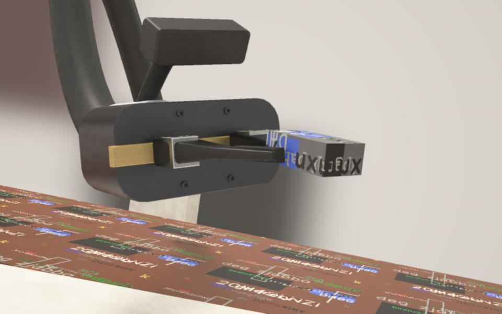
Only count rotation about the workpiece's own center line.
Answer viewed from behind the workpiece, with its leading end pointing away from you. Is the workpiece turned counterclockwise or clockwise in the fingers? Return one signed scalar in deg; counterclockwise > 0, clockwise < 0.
4.9
